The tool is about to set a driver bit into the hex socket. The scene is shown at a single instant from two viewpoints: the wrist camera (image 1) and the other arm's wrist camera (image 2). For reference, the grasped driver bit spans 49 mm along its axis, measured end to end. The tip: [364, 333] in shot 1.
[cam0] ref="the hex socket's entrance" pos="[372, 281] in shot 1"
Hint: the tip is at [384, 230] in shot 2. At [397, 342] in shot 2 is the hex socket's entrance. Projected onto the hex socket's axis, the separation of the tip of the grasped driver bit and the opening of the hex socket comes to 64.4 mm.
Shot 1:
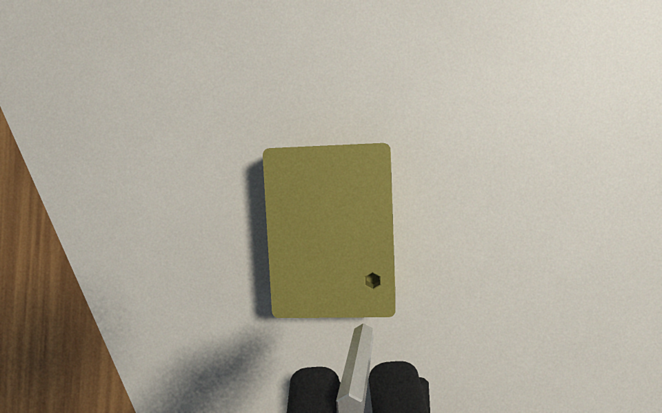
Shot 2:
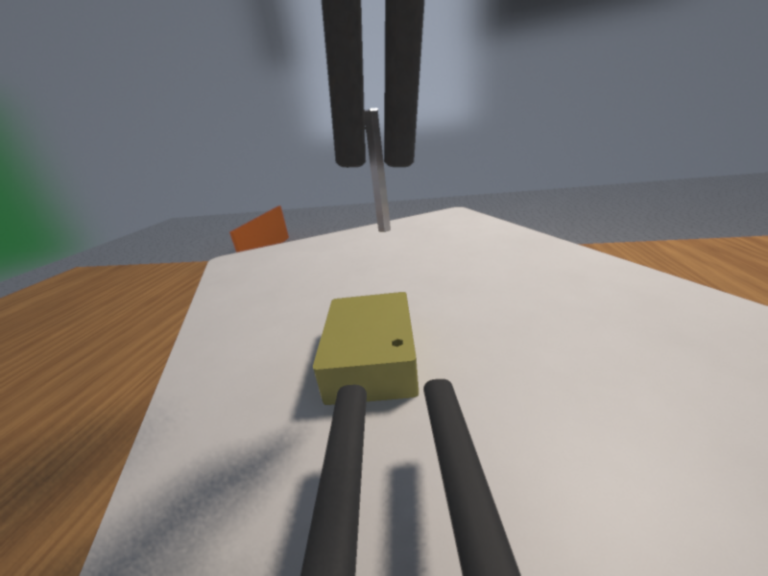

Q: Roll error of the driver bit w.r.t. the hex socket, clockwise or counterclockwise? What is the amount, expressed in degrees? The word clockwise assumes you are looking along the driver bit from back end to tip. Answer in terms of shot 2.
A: 1° counterclockwise

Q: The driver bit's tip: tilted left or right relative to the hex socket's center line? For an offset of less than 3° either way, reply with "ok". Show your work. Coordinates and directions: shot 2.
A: Tip at [384, 230]
30 mm back along its center line: [376, 161]
If it were straight, that would be at [376, 161]
The difference has a component of 0.3 px left
At about 2.39 px/mm, that's 0.3 / 2.39 = 0.1 mm
Its back end leans asin(0.1 / 30) = 0° that way
Answer: ok

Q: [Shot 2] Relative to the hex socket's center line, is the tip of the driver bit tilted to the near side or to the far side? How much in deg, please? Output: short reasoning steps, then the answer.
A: If it were straight, the driver bit would be seen about 73° from end-on
It's seen about 74° from end-on
Its back end leans 74 - 73 = 1° to the far side, so its tip points to the near side
Answer: 1° to the near side
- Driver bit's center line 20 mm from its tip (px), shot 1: [359, 357]
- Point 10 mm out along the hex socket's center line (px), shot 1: [371, 287]
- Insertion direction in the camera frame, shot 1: [0.11, -0.11, 0.99]
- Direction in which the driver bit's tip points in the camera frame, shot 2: [0.11, 0.89, 0.44]
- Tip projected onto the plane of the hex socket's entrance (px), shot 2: [397, 342]
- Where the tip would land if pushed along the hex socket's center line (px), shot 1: [372, 281]
